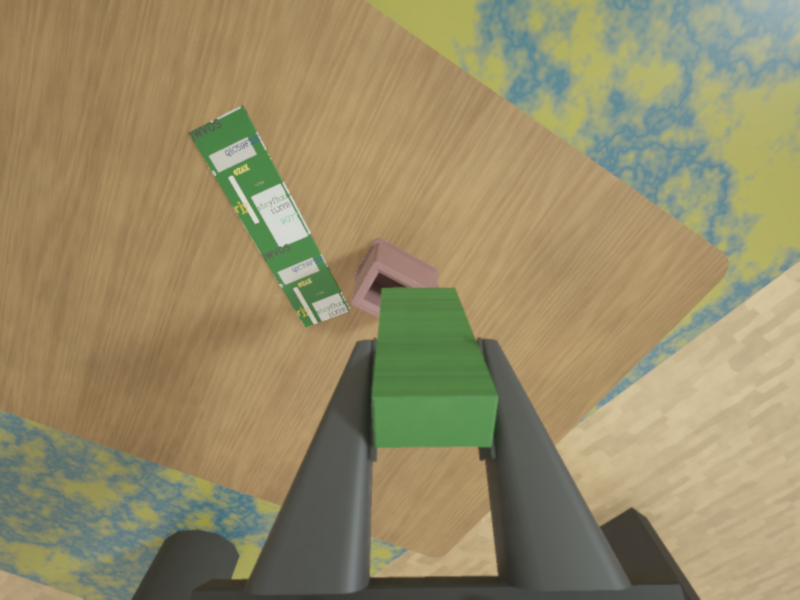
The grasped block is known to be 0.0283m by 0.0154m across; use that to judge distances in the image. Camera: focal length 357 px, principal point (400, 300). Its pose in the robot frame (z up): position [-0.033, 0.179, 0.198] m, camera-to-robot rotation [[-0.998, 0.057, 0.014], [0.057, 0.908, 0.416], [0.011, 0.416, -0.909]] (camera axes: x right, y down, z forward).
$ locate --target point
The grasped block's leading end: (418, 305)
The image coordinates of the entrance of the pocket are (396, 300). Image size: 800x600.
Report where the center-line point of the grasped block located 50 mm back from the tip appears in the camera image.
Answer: (428, 385)
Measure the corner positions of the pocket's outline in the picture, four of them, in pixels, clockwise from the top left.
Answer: (378, 273), (430, 300), (413, 326), (362, 300)
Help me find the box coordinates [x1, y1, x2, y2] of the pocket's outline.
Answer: [362, 273, 430, 326]
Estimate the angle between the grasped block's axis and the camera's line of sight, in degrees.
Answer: 26°
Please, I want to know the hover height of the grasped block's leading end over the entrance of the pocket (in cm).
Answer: 3.45 cm
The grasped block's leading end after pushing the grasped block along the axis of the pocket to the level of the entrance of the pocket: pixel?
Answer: (414, 274)
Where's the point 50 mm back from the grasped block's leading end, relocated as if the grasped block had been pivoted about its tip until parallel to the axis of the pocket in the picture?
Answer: (428, 385)
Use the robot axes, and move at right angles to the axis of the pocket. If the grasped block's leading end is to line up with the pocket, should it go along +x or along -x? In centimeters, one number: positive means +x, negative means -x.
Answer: 0.92
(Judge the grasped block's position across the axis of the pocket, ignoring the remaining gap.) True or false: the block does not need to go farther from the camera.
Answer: False
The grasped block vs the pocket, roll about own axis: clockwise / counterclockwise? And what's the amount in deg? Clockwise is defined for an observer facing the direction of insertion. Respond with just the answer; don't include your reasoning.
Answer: counterclockwise, 30°
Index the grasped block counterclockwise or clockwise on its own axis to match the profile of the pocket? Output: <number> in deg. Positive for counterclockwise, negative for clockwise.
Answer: -30
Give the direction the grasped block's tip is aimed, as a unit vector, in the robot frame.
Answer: [0.00, 0.00, -1.00]
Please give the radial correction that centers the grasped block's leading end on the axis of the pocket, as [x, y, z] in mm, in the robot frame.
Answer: [9.2, 13.5, 0.0]
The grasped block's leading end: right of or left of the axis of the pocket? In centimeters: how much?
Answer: right, 0.93 cm
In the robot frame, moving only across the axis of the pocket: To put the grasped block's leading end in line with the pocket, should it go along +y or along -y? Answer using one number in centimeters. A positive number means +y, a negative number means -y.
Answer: 1.35
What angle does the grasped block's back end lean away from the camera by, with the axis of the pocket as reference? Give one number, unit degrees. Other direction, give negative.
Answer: 0
